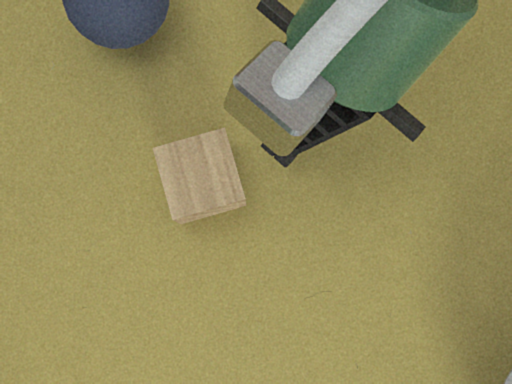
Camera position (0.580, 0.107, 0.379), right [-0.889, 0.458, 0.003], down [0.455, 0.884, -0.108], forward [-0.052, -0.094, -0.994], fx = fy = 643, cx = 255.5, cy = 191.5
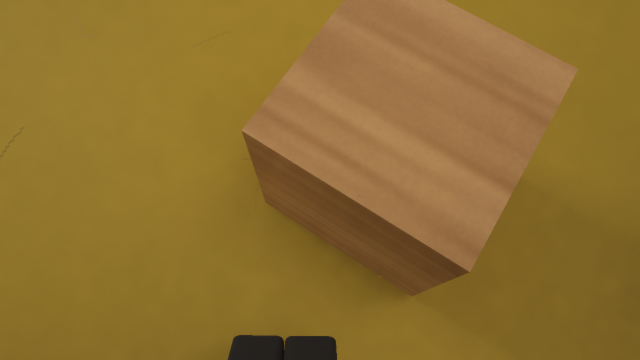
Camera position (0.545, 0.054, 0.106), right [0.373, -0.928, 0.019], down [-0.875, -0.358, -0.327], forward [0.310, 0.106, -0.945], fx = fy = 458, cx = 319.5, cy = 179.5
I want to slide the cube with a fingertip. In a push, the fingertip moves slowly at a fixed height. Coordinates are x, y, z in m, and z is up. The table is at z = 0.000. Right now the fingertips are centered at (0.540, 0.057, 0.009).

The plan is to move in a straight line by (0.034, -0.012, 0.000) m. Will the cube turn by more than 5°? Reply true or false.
true

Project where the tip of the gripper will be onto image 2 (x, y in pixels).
(397, 223)
